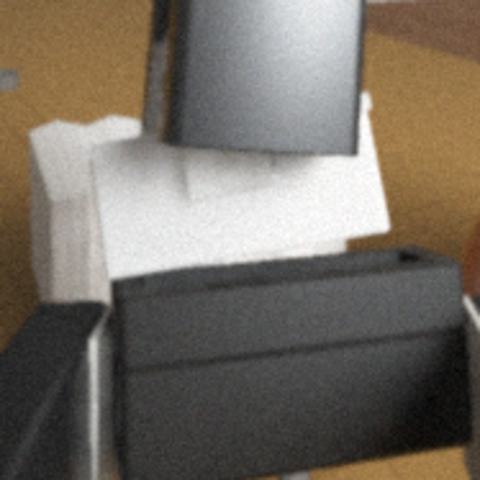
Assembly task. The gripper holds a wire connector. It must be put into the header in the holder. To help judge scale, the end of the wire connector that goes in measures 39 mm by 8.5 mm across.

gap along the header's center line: 3 mm

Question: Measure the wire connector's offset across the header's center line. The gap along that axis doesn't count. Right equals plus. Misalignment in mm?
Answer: -5 mm

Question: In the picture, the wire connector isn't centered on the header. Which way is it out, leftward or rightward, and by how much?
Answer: Leftward, 5 mm
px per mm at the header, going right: 7.1
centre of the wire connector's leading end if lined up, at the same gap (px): [283, 247]
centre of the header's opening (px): [284, 268]

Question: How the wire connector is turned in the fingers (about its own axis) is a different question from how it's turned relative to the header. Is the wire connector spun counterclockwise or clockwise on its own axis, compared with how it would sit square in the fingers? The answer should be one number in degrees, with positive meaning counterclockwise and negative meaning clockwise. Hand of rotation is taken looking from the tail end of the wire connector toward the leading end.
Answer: -19
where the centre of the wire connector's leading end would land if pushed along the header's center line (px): [250, 272]
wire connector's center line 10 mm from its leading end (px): [237, 179]
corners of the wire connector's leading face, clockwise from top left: [104, 281], [121, 270], [387, 223], [389, 231]
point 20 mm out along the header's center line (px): [276, 124]

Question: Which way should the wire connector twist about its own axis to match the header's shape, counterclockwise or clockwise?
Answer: counterclockwise
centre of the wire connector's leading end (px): [249, 251]

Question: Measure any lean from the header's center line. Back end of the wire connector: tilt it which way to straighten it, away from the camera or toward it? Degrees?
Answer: Toward the camera, 2°

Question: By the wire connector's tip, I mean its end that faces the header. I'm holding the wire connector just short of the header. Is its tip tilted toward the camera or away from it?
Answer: Toward the camera.

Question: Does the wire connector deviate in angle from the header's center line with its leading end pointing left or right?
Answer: right
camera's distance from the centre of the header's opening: 12.7 cm
